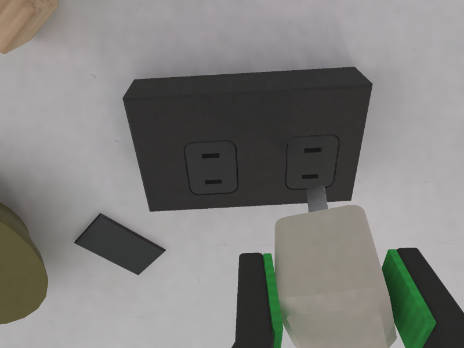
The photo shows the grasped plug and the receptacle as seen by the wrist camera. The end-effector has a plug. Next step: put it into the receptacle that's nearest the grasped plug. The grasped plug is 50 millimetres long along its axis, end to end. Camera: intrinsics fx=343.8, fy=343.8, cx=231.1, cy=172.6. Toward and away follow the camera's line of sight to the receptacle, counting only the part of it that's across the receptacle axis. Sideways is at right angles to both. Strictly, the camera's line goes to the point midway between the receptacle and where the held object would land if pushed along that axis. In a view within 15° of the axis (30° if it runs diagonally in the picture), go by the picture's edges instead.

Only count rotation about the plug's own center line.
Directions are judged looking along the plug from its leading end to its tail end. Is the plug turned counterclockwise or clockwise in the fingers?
clockwise
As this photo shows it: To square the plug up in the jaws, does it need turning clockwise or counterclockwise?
clockwise
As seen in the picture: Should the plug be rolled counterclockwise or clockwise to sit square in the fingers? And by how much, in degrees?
clockwise, 20 deg
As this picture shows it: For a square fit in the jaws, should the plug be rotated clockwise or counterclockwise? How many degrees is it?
clockwise, 20 deg
